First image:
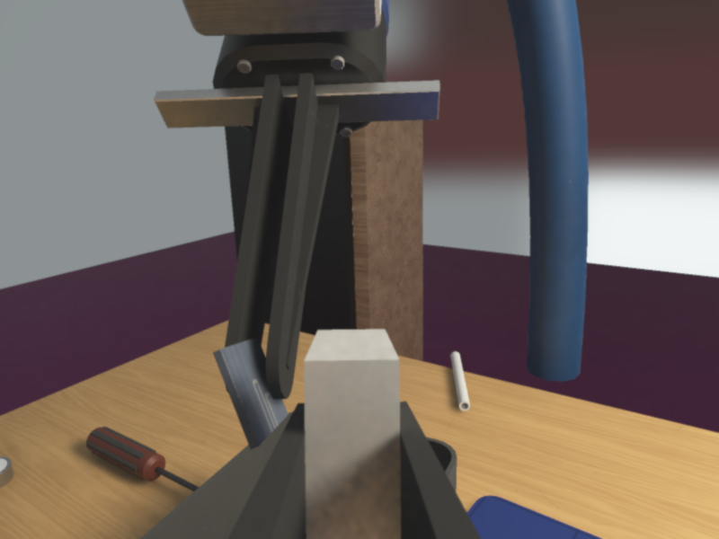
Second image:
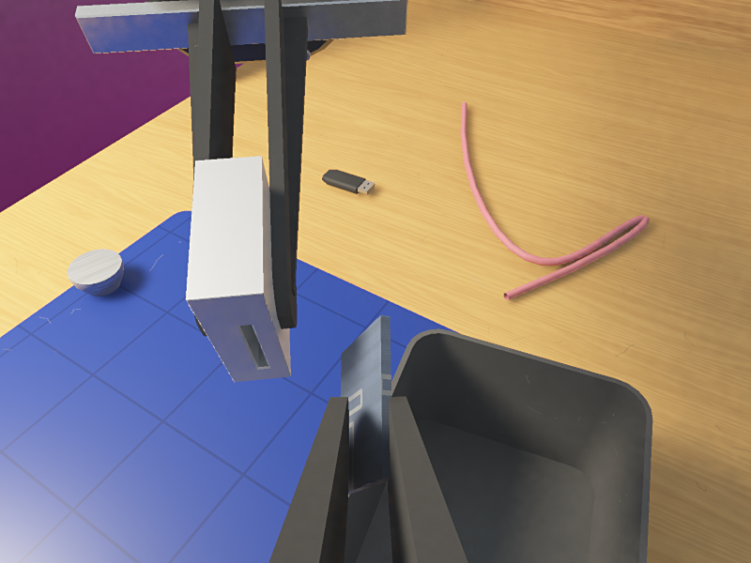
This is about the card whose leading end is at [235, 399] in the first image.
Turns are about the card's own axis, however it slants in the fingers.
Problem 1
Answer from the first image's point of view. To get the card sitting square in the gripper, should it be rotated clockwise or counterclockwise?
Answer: clockwise

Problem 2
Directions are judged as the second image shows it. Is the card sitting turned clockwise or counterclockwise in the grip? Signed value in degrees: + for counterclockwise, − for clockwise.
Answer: -22

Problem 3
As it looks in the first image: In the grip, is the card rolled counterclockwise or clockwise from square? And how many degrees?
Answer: 22 degrees counterclockwise
